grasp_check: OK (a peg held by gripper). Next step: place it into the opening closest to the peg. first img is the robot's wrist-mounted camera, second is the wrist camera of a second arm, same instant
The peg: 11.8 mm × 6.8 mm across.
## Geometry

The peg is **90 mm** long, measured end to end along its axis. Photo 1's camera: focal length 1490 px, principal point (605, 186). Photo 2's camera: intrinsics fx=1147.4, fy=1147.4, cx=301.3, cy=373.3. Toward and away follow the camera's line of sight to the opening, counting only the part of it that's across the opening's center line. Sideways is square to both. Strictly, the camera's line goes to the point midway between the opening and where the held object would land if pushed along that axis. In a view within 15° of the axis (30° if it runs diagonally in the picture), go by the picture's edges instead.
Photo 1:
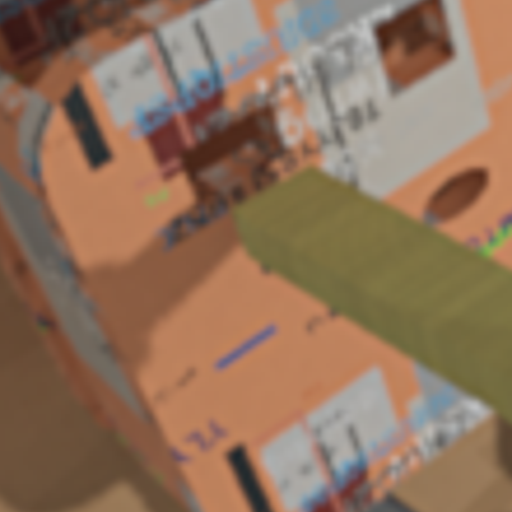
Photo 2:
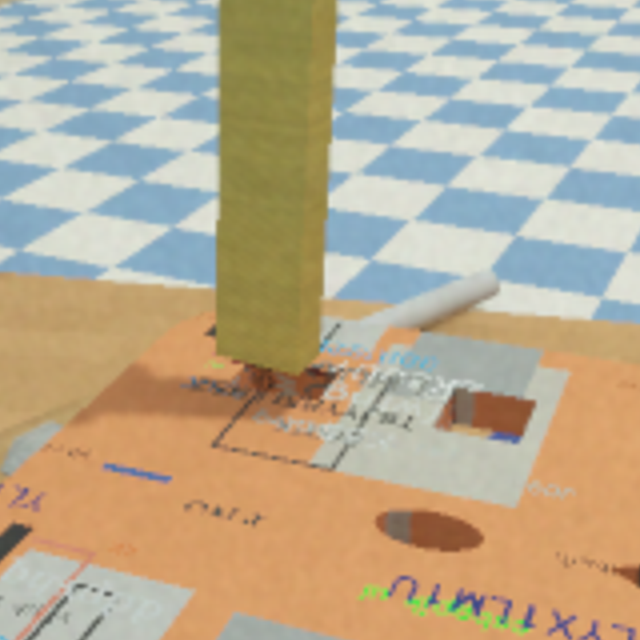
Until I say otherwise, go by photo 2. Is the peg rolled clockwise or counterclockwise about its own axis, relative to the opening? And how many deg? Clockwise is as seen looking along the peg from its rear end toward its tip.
Clockwise, 4 degrees
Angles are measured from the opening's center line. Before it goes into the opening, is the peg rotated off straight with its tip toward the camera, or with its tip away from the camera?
It's rotated with its tip toward the camera.
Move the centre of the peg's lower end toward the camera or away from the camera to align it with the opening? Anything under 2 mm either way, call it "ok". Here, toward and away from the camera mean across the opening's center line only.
Away
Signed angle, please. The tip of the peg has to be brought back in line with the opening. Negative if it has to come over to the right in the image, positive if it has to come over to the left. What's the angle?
-4°
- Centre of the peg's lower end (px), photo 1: (279, 209)
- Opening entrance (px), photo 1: (234, 153)
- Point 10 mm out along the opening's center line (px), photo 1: (279, 185)
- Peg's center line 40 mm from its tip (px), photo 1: (492, 332)
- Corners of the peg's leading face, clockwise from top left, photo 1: (230, 210), (311, 163), (325, 209), (246, 256)
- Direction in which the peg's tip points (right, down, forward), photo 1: [-0.69, -0.31, 0.65]
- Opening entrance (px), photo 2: (284, 378)
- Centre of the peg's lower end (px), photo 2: (268, 355)
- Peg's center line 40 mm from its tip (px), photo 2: (277, 40)
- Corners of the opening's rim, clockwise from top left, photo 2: (252, 357), (340, 372), (318, 401), (227, 384)
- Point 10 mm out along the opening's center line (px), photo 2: (281, 313)
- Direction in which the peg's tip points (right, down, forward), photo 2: [-0.04, 0.90, 0.43]
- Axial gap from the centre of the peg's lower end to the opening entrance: 6.6 mm
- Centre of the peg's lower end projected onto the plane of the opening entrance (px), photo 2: (269, 398)
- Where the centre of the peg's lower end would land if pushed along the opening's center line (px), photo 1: (250, 188)
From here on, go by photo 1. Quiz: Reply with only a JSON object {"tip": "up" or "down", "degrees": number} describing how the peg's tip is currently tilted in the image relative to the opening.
{"tip": "down", "degrees": 4}
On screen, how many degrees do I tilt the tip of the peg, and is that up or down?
4°, up
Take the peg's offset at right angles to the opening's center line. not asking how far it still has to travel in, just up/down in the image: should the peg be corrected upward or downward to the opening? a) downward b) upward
b
